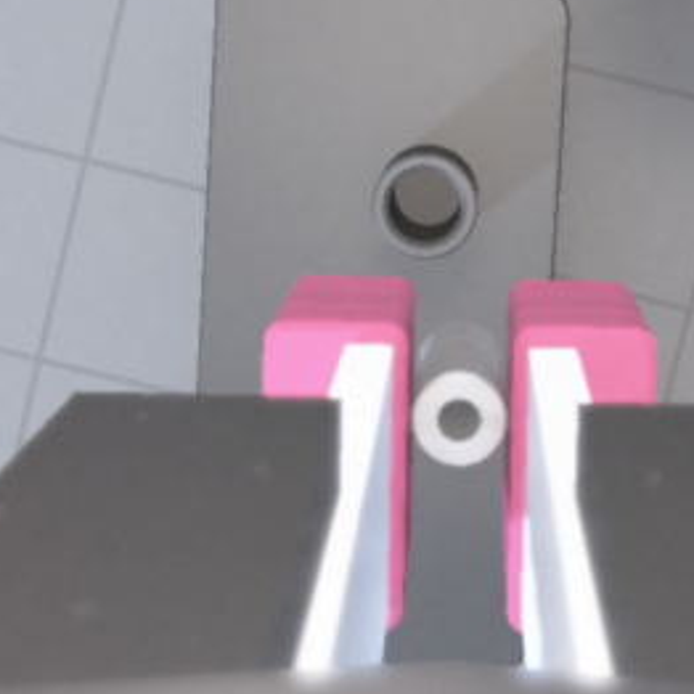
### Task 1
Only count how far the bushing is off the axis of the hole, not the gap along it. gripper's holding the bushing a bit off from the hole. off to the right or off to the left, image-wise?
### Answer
to the right
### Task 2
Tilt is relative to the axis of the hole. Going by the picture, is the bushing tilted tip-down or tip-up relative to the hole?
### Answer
tip-up
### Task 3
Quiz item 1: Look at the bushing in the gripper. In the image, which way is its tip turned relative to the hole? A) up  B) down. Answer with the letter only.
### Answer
A
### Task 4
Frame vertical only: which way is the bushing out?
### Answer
Toward the bottom
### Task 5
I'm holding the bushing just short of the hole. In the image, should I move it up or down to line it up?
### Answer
up
